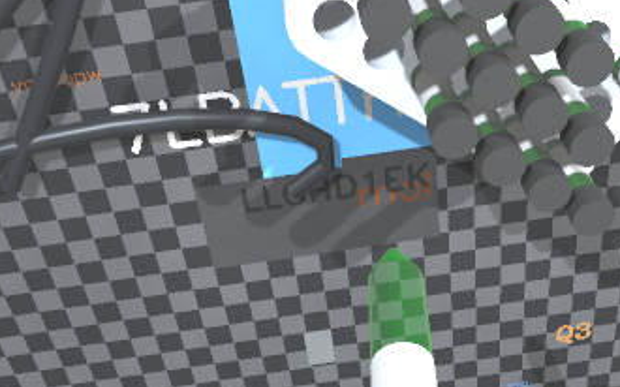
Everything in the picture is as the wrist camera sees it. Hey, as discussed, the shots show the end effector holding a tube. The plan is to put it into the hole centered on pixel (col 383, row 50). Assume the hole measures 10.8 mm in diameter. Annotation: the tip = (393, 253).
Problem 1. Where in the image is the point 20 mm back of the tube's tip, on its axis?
(399, 327)

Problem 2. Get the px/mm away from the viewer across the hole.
3.7

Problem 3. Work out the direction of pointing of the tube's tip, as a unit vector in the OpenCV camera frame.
[0.00, -0.59, 0.81]

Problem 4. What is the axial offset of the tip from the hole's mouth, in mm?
87.1 mm

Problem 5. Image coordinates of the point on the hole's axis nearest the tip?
(450, 252)

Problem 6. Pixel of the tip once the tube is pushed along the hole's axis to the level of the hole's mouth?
(345, 49)

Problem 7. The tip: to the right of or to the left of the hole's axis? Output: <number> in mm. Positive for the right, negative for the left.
-9.4

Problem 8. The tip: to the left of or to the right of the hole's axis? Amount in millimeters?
left, 9.4 mm

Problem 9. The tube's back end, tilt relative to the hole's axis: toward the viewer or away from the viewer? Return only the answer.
toward

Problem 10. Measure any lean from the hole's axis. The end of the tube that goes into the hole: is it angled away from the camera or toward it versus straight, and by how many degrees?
Away from the camera, 3.3°

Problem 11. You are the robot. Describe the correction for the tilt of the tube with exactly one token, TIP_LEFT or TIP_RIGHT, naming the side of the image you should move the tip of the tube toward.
TIP_LEFT

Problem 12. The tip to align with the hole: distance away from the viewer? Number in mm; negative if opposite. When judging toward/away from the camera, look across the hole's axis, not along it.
3.2

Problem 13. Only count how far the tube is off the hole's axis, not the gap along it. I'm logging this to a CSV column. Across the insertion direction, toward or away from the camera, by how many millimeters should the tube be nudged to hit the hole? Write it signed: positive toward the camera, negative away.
-3.2
